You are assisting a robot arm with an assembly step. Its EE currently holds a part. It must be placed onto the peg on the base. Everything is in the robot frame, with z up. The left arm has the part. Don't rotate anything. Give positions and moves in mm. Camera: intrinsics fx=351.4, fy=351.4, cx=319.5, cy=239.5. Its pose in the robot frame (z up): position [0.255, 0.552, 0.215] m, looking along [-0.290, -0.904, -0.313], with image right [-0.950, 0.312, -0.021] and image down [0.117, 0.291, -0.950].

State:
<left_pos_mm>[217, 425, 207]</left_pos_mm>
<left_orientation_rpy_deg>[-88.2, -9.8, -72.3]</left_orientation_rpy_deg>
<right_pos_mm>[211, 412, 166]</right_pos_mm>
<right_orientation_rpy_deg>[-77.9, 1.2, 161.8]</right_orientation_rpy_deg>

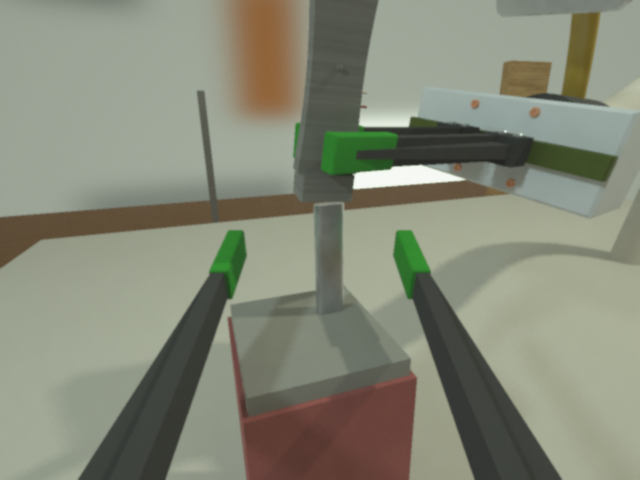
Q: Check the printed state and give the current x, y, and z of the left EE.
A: [217, 425, 207]
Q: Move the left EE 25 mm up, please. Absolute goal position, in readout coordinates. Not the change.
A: [217, 425, 232]
